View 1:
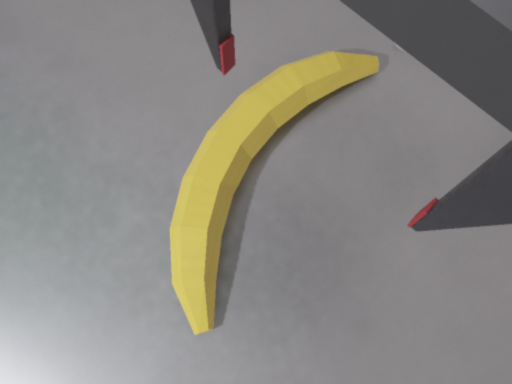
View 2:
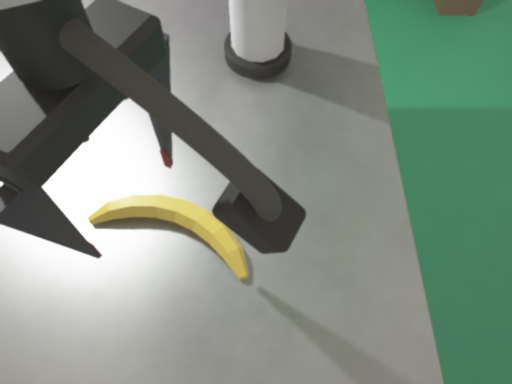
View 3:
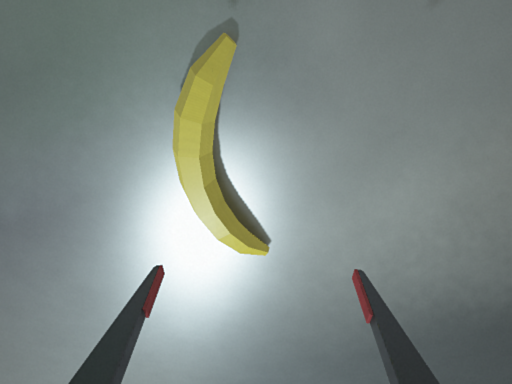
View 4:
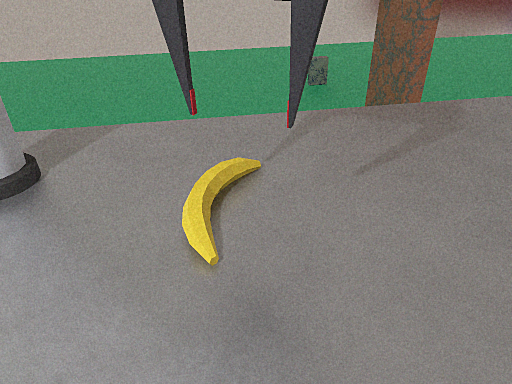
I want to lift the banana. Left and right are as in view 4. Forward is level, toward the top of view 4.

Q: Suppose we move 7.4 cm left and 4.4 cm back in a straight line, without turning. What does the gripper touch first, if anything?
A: Nothing
